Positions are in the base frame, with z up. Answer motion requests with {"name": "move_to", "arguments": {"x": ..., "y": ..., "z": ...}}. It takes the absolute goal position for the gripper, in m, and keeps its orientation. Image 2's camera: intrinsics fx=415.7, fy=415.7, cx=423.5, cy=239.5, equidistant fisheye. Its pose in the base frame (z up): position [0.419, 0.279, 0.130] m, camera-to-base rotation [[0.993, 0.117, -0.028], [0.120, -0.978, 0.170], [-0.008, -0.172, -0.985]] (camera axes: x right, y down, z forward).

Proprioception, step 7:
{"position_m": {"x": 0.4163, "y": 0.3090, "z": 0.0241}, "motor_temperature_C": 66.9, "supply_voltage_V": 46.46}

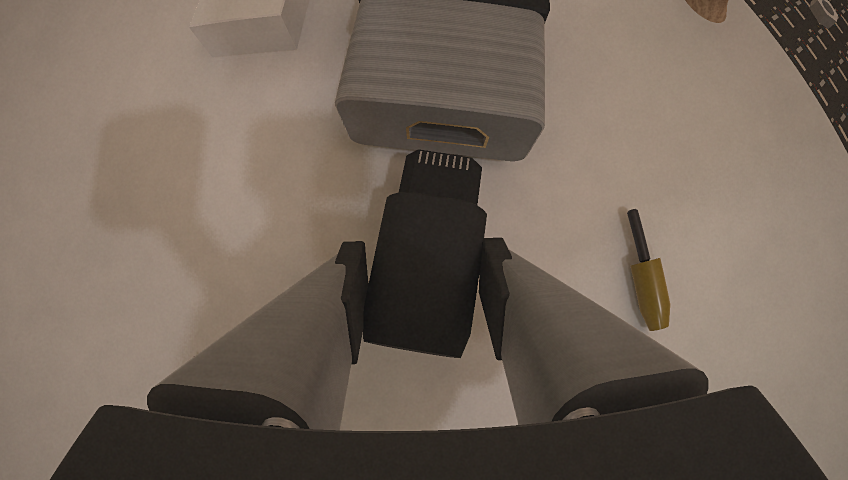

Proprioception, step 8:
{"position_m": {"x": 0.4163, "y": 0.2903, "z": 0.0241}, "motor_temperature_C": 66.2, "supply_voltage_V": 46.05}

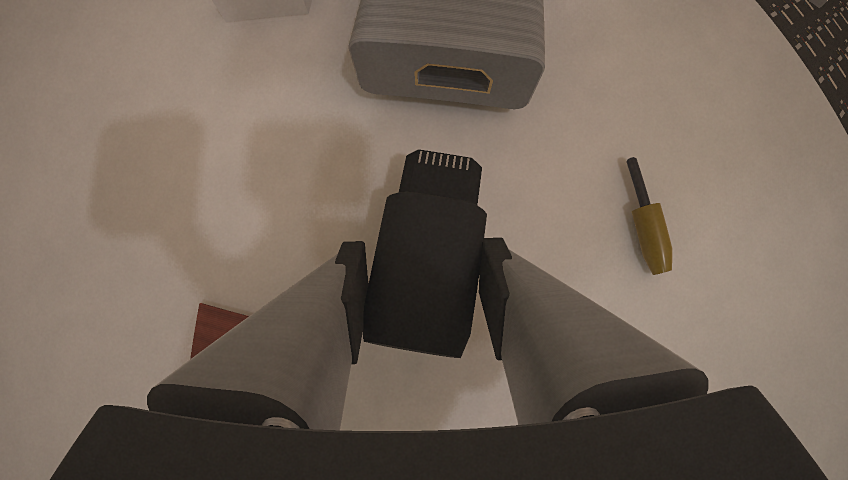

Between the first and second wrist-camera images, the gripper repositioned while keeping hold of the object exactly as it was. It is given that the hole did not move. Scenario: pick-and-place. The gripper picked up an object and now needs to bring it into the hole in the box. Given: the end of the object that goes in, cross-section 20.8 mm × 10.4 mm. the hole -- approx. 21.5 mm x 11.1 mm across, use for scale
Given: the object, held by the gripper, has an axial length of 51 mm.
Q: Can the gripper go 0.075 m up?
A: {"name": "move_to", "arguments": {"x": 0.4163, "y": 0.2903, "z": 0.0991}}

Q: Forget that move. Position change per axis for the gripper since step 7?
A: {"x": 0.0000, "y": -0.0187, "z": 0.0000}
